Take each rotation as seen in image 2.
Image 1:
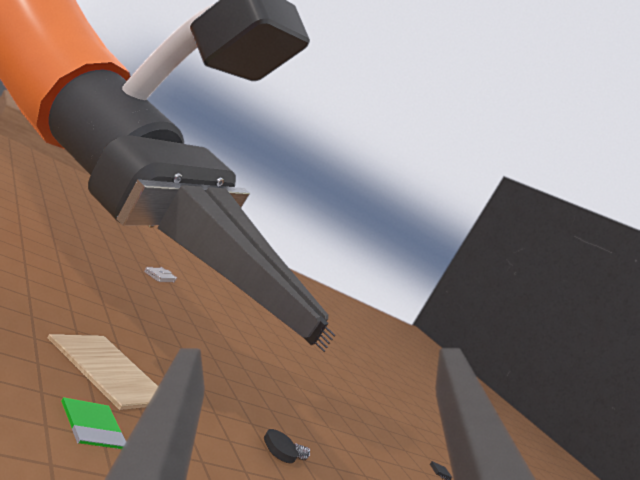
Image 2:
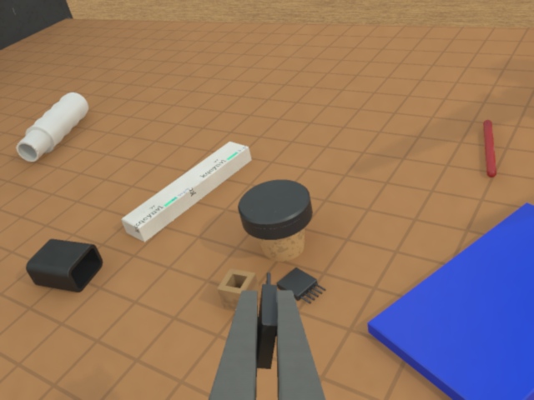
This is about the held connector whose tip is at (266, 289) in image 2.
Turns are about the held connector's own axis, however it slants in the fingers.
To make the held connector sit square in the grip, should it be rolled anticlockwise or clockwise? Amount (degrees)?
6° anticlockwise

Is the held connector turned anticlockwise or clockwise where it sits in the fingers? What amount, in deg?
6° clockwise
